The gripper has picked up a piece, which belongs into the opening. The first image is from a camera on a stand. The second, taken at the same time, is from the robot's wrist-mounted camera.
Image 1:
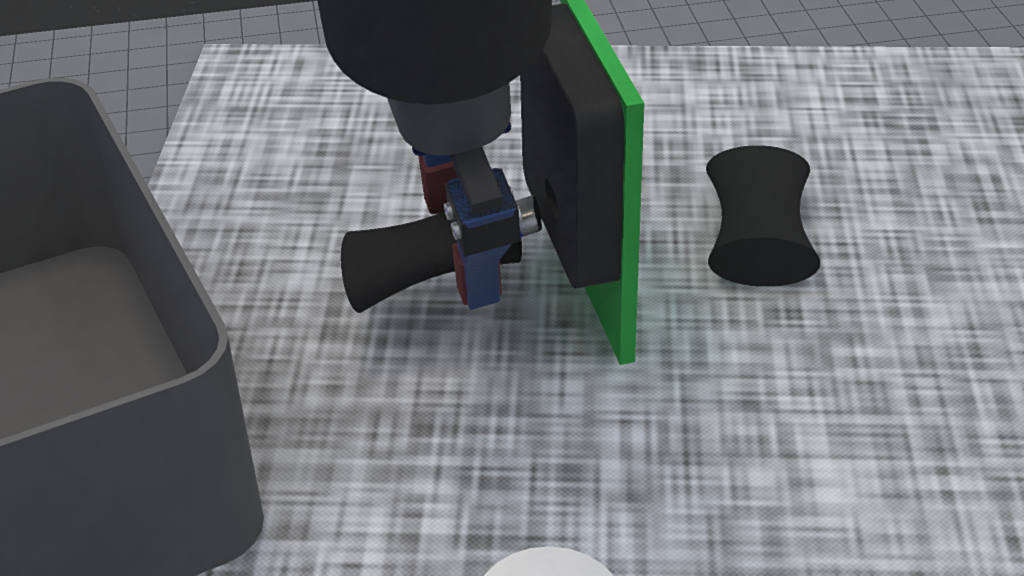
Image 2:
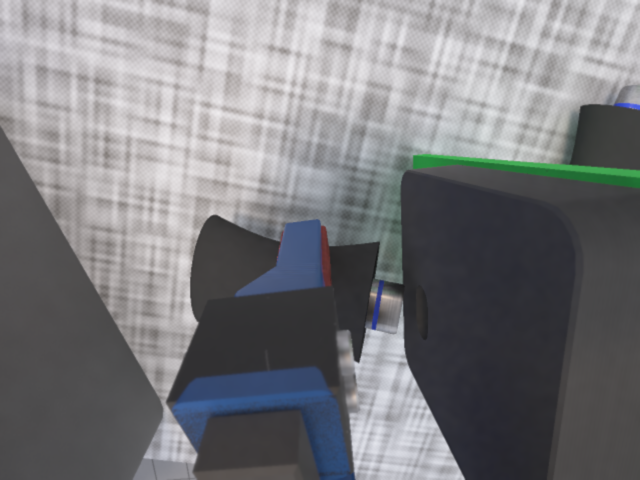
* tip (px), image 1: [537, 212]
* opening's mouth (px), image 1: [551, 198]
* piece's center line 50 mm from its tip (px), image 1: [405, 255]
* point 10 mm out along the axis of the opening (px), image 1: [523, 203]
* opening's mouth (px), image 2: [421, 312]
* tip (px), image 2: [400, 309]
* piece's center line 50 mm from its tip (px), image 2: [258, 280]
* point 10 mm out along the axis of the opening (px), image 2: [389, 316]
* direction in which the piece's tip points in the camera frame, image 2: [0.96, 0.17, -0.23]
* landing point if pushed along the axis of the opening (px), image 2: [416, 307]
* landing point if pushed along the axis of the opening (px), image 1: [552, 210]
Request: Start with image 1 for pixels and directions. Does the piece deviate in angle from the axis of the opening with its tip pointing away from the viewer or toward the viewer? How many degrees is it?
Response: toward, 20°
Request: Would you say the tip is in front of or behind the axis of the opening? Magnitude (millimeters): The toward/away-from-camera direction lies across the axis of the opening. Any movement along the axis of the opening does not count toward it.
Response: behind, 2.2 mm
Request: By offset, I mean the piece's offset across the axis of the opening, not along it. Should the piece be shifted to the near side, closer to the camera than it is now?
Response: Yes
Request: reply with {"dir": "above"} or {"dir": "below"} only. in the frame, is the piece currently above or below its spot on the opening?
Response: {"dir": "below"}
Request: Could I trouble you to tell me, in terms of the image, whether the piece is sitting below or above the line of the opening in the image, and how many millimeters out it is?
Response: Below, 4.0 mm
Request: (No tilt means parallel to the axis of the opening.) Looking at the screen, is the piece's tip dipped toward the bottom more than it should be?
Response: No
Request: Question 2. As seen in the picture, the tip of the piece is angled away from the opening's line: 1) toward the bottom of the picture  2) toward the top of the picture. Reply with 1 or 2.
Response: 2
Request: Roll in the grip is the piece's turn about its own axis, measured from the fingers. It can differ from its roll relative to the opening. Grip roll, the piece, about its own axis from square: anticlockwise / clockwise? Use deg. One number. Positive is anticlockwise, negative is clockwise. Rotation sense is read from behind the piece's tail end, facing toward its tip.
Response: +25
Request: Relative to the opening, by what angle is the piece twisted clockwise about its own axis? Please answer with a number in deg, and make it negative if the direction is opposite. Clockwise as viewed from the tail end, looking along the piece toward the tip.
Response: -9
